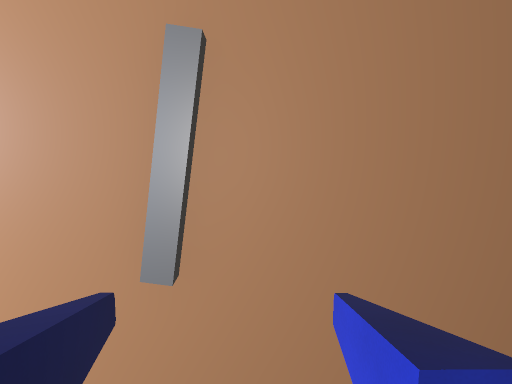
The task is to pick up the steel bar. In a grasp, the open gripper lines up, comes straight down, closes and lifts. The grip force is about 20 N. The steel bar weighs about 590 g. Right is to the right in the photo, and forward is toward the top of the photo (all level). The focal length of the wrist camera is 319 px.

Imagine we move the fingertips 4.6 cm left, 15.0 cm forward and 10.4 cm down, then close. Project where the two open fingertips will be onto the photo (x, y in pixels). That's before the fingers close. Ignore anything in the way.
(98, 14) and (231, 17)

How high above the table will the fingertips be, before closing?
0.7 cm

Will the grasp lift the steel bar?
No

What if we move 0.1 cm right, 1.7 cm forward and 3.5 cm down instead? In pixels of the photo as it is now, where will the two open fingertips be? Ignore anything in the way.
(144, 240) and (318, 241)

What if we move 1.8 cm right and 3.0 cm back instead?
(162, 375) and (373, 375)
